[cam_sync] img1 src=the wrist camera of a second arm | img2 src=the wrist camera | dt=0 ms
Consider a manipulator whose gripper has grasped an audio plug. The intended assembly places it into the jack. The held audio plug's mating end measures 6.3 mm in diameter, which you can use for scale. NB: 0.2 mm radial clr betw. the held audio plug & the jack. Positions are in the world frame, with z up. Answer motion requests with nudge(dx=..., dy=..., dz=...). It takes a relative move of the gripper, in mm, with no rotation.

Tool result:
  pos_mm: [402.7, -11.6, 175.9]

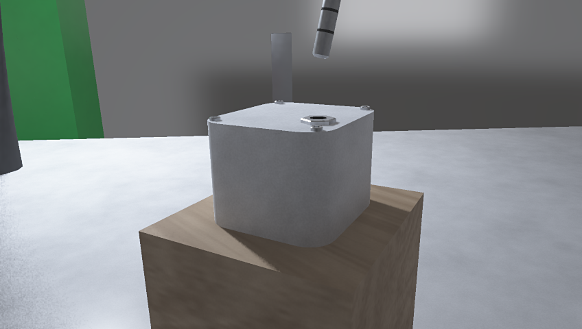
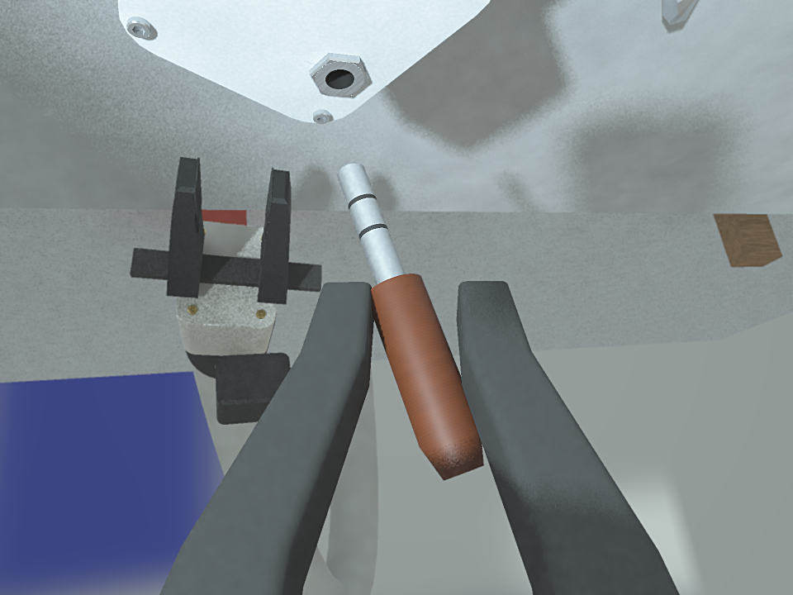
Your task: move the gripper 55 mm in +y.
nudge(dx=0.0, dy=55.0, dz=0.0)
